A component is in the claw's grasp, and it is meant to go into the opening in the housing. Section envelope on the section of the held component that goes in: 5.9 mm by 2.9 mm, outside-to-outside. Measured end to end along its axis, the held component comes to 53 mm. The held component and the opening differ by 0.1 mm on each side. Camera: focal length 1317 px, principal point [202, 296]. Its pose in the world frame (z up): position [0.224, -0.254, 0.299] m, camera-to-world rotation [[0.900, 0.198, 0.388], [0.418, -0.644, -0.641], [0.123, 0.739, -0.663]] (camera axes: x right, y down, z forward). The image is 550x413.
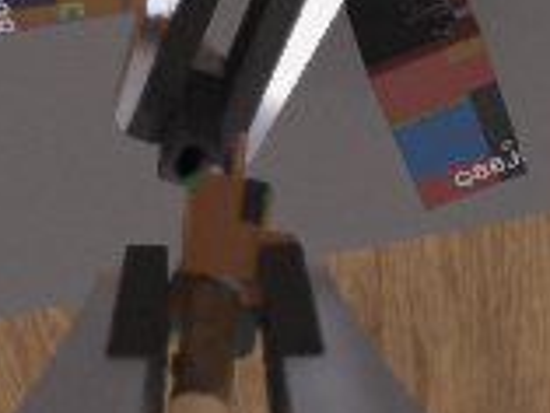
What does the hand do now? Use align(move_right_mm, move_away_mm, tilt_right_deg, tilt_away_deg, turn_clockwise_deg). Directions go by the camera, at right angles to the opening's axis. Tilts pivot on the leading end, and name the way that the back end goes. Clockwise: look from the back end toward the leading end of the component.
align(-6.8, 3.2, 5, 1, 17)
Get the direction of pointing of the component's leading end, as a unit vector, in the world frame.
[0.24, 0.01, -0.97]
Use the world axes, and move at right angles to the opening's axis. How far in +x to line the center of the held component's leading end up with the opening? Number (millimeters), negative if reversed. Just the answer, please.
-4.8
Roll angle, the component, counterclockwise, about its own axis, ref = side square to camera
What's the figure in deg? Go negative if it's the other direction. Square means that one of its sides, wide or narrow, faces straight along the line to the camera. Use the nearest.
0
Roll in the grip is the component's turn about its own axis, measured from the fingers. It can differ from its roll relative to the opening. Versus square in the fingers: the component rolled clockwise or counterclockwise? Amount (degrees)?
7 degrees clockwise
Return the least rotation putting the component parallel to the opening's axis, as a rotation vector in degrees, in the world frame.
[-1, 5, 0]
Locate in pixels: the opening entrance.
[189, 162]
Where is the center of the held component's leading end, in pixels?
[236, 147]
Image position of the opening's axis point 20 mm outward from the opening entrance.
[185, 256]
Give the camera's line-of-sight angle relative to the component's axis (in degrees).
37
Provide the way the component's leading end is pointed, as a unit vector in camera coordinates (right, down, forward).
[0.10, -0.68, 0.73]
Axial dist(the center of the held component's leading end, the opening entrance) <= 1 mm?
yes
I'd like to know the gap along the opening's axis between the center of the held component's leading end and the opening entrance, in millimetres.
0.3
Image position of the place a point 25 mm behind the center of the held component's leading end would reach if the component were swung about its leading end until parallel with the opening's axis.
[236, 266]
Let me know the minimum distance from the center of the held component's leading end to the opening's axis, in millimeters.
7.5
